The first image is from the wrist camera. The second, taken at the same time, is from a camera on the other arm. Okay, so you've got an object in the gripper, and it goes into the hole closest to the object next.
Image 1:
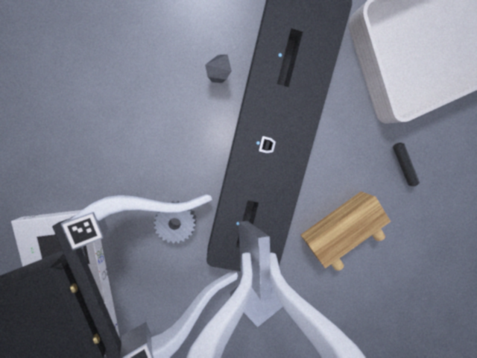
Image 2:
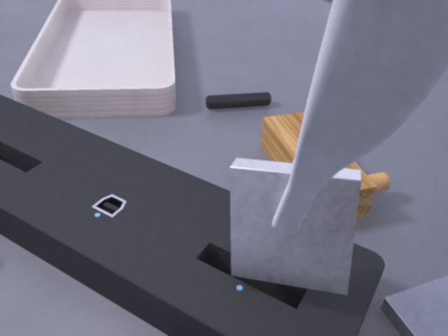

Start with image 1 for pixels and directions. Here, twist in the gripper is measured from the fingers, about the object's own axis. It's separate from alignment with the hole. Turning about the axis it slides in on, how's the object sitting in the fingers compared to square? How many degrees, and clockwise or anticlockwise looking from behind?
2 degrees anticlockwise
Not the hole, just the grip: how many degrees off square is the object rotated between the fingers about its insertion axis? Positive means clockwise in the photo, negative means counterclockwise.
-2°
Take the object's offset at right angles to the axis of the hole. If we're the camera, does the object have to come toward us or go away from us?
toward us
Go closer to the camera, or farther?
Closer.
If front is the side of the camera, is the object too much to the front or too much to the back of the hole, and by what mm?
Too much to the back, 11.6 mm.
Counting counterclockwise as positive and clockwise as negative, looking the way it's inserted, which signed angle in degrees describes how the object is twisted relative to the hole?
15°
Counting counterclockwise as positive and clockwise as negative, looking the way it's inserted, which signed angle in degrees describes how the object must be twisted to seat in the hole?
-15°
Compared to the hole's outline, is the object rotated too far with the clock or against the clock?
against
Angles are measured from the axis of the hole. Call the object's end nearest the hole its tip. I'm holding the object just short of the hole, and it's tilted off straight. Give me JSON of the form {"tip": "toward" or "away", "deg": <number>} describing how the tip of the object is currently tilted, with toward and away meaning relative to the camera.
{"tip": "away", "deg": 3}
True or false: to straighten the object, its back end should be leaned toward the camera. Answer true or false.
false
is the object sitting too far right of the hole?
no
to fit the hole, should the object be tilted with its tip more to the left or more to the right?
right
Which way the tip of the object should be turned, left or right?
It should be turned to the right.
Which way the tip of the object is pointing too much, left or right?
It points too much to the left.
